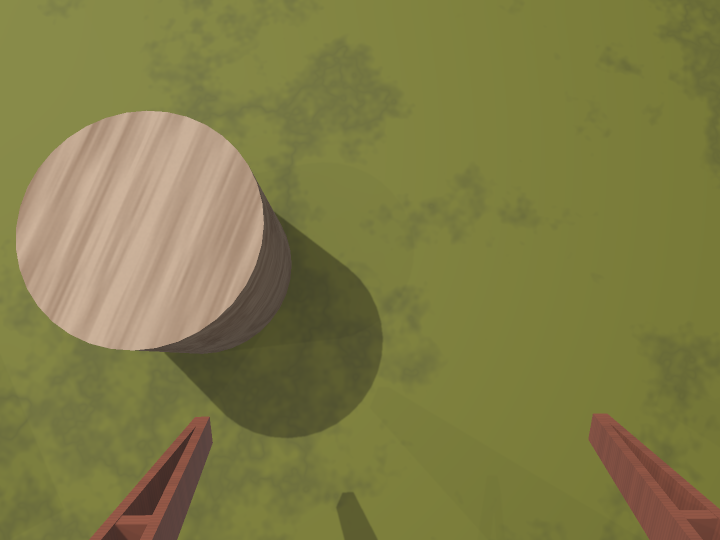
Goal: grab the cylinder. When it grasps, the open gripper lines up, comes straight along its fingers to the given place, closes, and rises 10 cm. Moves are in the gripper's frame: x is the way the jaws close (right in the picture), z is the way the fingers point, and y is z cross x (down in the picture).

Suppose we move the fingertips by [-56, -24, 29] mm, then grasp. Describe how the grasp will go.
It's held firmly, and lifts cleanly.

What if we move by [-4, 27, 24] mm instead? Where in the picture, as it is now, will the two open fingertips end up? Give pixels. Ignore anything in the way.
[229, 455] and [527, 452]

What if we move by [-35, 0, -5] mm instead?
[42, 446] and [440, 443]

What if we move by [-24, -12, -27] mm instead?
[14, 476] and [525, 472]

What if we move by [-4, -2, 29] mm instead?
[222, 358] and [530, 355]

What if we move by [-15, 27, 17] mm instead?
[181, 471] and [492, 469]
